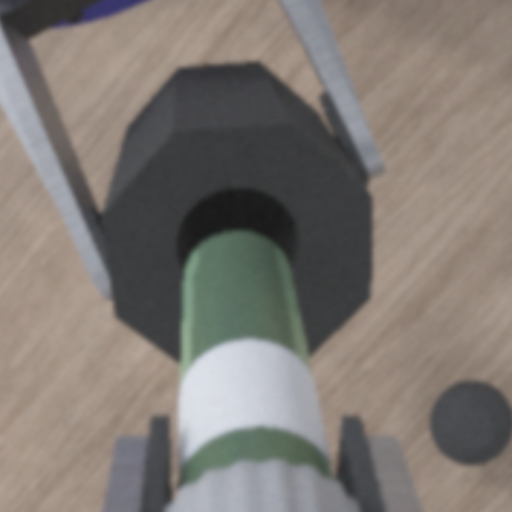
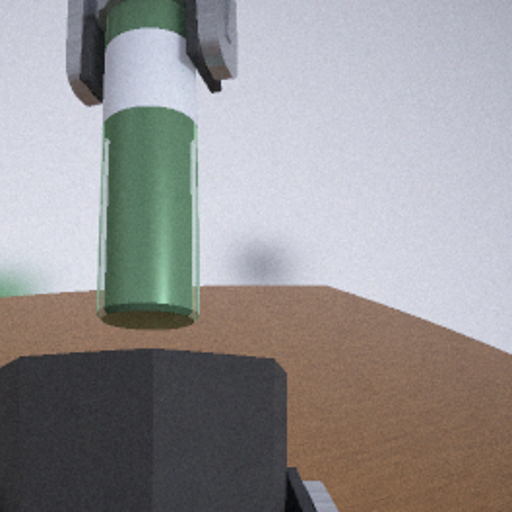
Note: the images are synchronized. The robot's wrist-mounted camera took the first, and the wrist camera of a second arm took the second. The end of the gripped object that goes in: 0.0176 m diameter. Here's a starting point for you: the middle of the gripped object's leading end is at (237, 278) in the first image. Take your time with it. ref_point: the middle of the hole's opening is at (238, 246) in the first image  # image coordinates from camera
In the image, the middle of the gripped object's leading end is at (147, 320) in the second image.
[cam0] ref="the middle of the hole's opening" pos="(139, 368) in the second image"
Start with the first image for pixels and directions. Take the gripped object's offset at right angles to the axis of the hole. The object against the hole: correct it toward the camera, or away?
toward the camera
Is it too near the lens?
No
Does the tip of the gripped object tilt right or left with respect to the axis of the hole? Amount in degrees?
Right, 1°
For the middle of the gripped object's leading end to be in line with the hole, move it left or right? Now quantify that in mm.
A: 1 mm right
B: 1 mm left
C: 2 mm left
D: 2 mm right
A
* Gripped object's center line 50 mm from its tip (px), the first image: (253, 458)
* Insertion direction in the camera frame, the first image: [-0.03, -0.53, 0.85]
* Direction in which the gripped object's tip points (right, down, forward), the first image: [-0.02, -0.55, 0.83]
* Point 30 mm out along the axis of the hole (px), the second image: (138, 199)
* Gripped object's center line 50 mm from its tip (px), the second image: (150, 77)
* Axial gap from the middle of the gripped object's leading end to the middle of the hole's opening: 8 mm
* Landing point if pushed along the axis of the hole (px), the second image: (148, 369)
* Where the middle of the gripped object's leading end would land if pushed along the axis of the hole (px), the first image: (235, 259)
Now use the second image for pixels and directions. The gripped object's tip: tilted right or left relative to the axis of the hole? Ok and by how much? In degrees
Left, 1°
